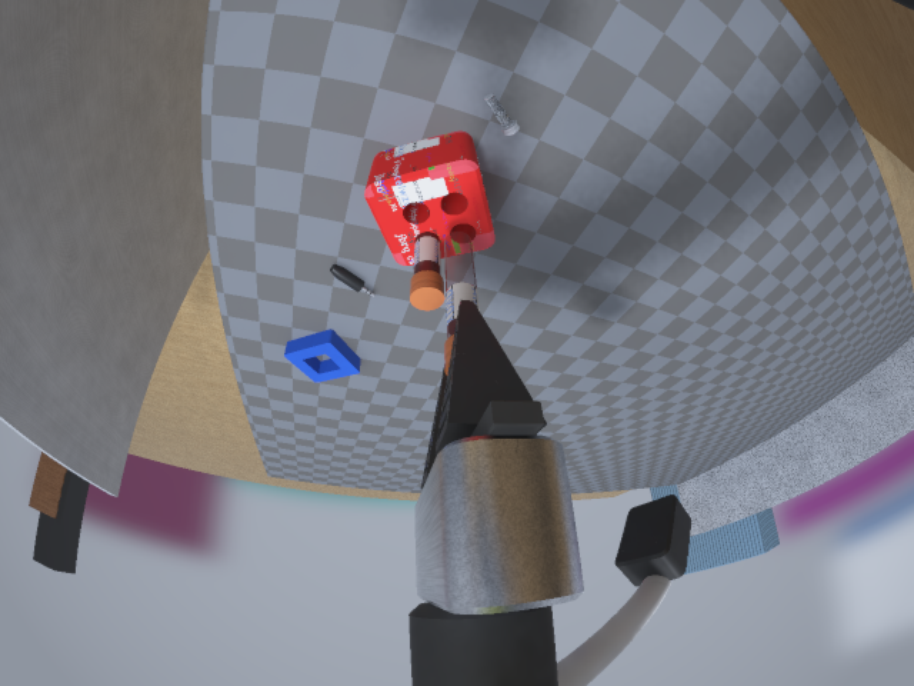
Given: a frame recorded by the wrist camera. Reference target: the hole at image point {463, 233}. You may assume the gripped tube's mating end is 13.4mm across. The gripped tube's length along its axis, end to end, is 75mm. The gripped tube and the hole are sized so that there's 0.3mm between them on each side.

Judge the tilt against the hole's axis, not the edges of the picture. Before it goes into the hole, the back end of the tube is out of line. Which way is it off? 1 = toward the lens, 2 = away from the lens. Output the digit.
1

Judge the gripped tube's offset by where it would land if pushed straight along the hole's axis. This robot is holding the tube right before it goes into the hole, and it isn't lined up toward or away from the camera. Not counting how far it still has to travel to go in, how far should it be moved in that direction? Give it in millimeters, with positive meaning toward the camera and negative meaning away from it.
-6.2 mm

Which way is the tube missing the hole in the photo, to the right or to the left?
It's missing it to the left.

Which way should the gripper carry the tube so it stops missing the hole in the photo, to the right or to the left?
It should carry it to the right.
